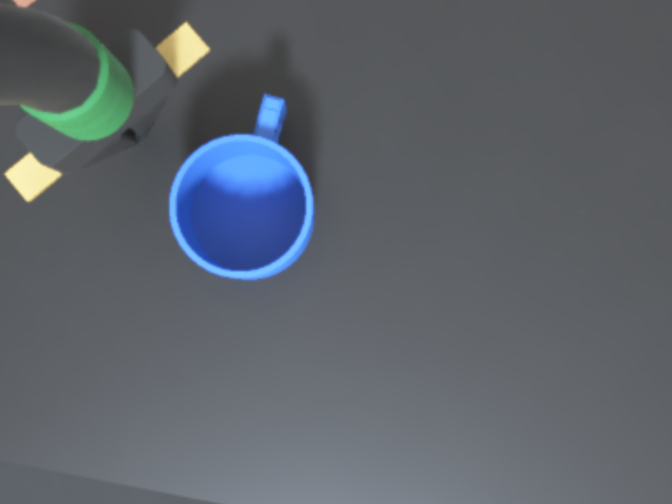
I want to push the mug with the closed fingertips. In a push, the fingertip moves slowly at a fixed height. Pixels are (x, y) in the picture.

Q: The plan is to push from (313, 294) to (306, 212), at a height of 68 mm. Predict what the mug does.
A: It slides, and turns counterclockwise by about 15° (seen from above).
